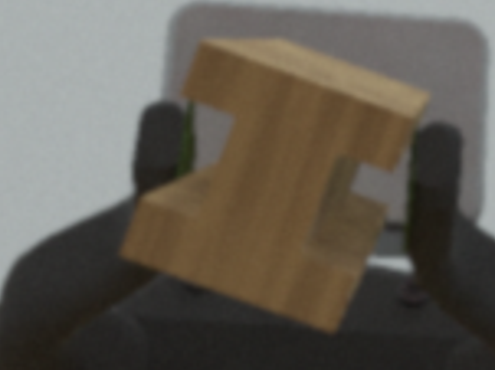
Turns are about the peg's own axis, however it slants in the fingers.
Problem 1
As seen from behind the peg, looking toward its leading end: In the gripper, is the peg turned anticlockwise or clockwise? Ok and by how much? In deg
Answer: 15.5 deg anticlockwise
